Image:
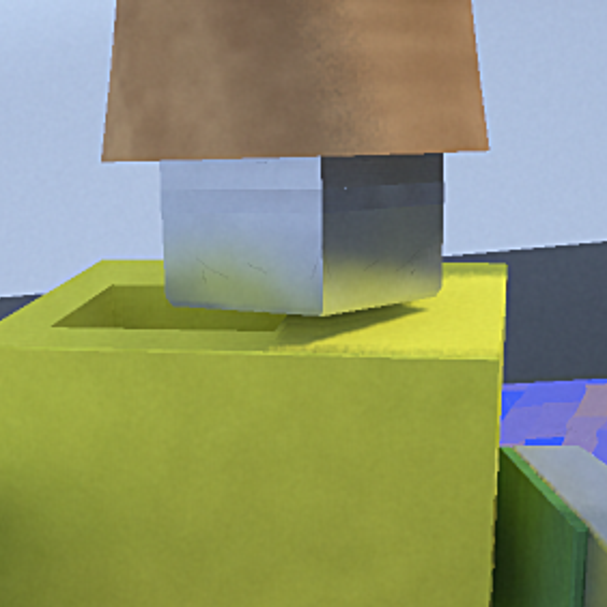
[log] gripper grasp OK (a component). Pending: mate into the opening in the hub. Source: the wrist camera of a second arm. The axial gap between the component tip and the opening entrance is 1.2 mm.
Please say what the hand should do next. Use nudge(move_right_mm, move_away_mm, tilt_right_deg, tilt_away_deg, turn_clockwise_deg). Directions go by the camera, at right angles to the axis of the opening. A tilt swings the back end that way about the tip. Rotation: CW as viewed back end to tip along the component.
nudge(-10.3, 5.0, 0, -5, -30)

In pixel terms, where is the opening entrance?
[186, 306]

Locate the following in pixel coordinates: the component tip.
[305, 301]

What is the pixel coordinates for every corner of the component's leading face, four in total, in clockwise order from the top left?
[172, 306], [290, 289], [435, 296], [322, 316]

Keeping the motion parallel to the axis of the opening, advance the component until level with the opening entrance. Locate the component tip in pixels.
[305, 314]
